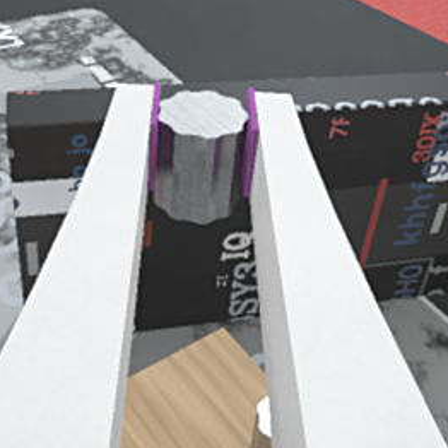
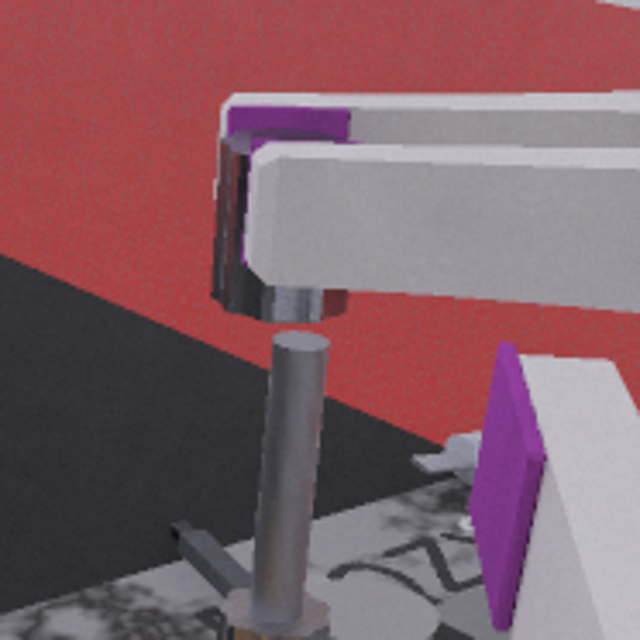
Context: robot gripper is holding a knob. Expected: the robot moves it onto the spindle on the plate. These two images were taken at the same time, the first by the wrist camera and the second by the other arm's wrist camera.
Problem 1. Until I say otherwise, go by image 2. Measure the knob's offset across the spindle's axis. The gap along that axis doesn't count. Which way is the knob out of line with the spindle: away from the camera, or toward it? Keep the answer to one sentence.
It is out of line toward the camera.

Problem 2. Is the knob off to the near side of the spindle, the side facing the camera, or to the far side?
near

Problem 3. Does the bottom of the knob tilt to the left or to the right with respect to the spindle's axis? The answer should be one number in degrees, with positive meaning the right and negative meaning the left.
0.5

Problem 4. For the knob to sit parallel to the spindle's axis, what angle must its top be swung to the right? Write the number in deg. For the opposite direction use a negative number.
0.5
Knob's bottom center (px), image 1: (196, 197)
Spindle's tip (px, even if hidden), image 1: (323, 289)
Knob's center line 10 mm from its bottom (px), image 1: (199, 153)
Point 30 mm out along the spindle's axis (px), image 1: (353, 163)
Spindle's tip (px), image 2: (301, 340)
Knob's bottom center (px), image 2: (279, 302)
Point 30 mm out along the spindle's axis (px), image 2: (322, 118)
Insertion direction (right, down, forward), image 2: [-0.07, 0.92, 0.39]
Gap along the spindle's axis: 14.0 mm
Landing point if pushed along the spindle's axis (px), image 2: (269, 412)
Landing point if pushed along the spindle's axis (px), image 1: (191, 251)

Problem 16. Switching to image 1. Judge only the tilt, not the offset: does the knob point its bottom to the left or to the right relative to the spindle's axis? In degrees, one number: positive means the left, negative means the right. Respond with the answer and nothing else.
-0.3
